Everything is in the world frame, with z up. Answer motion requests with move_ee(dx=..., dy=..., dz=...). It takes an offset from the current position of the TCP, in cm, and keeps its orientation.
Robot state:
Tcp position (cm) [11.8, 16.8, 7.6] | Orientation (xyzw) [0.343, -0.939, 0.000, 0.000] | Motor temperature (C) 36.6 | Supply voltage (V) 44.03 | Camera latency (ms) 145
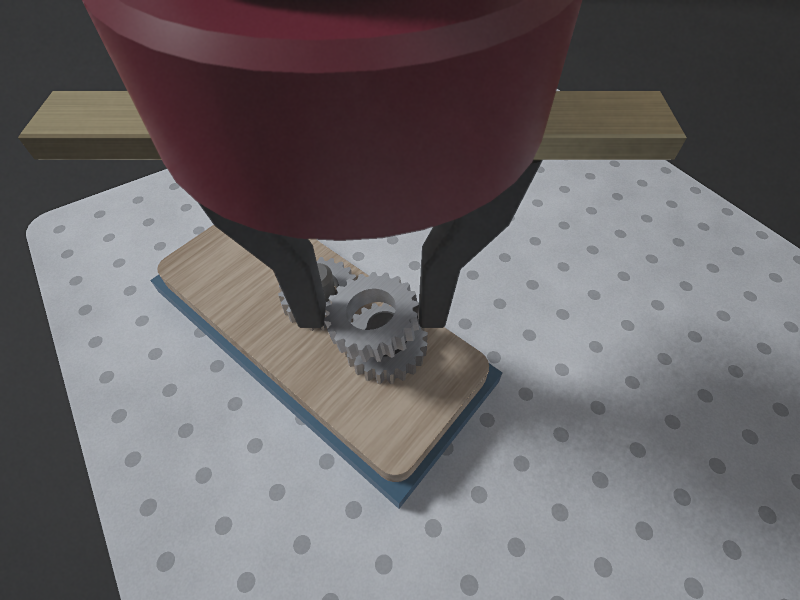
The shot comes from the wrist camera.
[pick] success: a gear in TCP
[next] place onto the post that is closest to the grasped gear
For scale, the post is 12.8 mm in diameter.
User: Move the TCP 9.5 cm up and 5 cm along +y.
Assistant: move_ee(dx=0.0, dy=5.0, dz=9.5)
